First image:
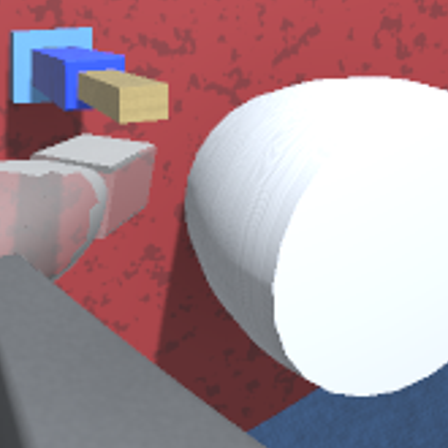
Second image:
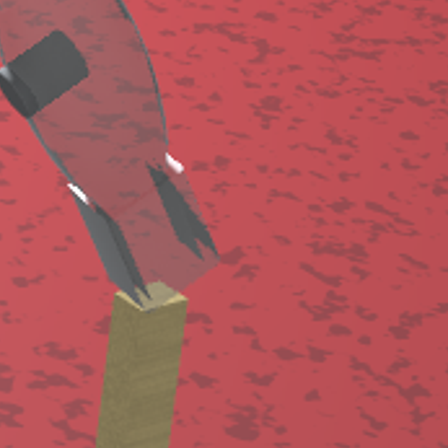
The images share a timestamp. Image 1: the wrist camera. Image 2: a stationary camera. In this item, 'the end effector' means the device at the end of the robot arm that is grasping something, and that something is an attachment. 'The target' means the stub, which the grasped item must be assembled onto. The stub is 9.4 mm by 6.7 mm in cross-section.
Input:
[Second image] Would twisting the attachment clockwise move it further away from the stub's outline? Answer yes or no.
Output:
Yes

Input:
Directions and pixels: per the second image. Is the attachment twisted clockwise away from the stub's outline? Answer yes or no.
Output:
Yes

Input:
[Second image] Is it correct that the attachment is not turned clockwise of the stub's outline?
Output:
No

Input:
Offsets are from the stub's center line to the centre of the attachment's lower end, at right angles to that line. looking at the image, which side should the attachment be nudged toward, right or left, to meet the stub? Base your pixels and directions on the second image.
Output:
left

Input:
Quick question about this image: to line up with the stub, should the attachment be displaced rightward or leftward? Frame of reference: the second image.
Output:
It should be displaced leftward.

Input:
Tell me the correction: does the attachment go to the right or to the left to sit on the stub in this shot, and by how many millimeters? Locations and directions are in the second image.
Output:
To the left, 1.6 millimeters

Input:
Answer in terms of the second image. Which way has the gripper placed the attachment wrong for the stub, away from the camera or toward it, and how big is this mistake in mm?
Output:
Toward the camera, 12.7 mm.

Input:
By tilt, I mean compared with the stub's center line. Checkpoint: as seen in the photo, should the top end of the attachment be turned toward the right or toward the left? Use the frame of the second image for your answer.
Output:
right

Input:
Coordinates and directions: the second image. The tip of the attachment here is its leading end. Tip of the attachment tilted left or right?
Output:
Right

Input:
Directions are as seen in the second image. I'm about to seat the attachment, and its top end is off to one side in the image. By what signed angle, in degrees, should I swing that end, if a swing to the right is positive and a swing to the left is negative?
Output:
21°

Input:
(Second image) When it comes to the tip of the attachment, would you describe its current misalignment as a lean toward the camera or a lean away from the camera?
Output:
Away
